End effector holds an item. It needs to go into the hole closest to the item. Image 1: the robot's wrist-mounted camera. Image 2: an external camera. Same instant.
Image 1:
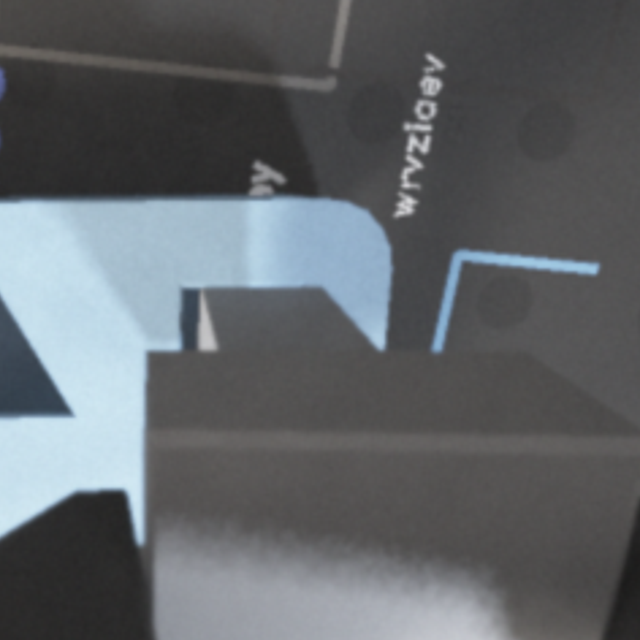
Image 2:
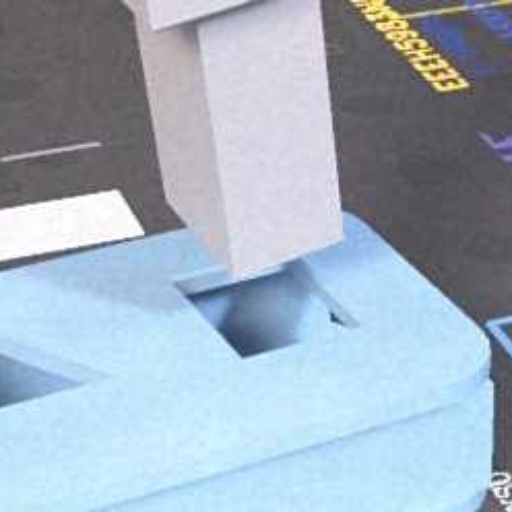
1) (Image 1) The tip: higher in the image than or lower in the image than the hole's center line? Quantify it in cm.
0.34 cm higher
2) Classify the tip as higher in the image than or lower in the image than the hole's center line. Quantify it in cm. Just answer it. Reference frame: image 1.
0.34 cm higher
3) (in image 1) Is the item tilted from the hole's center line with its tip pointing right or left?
right
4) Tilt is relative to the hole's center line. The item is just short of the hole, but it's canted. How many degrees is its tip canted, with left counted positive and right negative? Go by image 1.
-6°
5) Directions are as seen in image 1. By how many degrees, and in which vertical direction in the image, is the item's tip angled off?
5° up
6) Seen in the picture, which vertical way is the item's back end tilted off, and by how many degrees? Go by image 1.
Down, 5°
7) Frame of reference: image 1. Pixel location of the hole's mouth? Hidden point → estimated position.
(239, 362)
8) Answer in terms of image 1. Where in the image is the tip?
(256, 361)
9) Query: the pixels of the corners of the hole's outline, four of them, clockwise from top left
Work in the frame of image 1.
(183, 287), (301, 286), (291, 433), (179, 434)
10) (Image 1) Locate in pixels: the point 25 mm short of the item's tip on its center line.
(279, 419)
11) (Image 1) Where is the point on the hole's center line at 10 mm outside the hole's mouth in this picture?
(252, 376)
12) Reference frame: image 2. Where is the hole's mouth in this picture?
(266, 300)
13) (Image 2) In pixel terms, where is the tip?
(254, 223)
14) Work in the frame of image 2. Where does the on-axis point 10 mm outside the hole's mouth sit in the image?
(264, 248)
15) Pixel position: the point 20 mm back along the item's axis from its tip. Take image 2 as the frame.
(239, 119)
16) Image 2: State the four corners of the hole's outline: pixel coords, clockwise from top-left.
(172, 278), (288, 249), (363, 323), (243, 356)
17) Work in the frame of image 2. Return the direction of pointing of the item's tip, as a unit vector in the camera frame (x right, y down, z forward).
[0.03, 0.73, 0.68]
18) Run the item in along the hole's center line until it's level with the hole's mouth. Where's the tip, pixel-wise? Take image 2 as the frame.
(257, 292)
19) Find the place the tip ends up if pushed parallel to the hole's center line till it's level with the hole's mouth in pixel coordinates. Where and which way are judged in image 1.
(239, 344)
